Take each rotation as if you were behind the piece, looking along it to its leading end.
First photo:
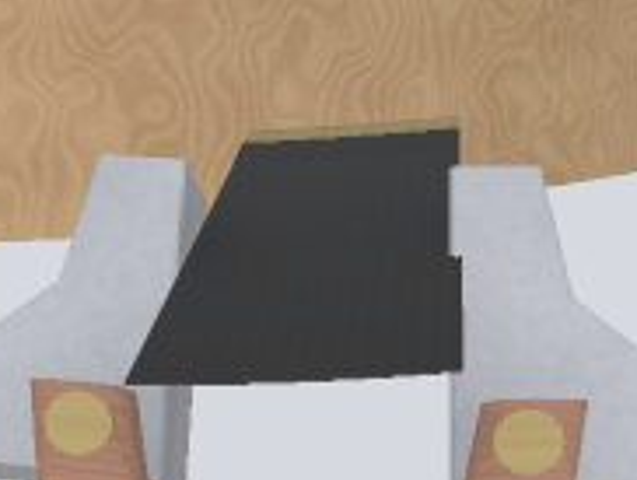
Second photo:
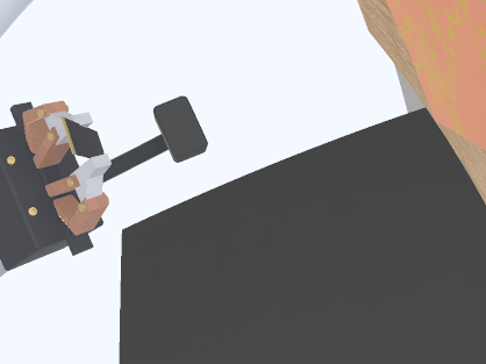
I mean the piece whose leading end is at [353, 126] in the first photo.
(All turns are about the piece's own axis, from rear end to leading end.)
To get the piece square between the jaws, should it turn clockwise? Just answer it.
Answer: yes
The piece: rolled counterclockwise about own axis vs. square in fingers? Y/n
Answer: yes
